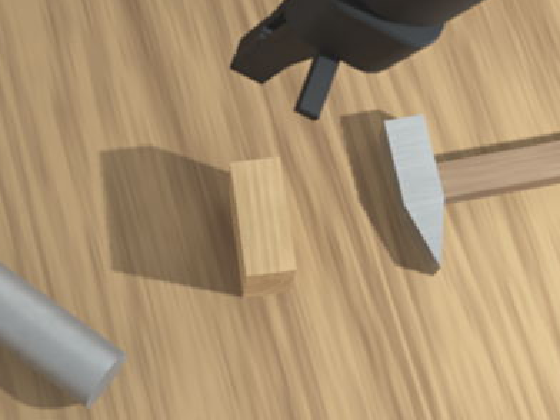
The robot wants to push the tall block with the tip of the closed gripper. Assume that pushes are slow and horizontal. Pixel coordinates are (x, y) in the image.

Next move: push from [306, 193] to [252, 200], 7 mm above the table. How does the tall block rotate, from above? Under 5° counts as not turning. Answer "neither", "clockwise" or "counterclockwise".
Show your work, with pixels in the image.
In the image, it goes mostly left.
The center of mass is at [261, 229]. Projected to the push's height, it's at [259, 239].
The push's line passes above the center of mass.
Pushing left, above the center of mass, turns it counterclockwise.
Answer: counterclockwise
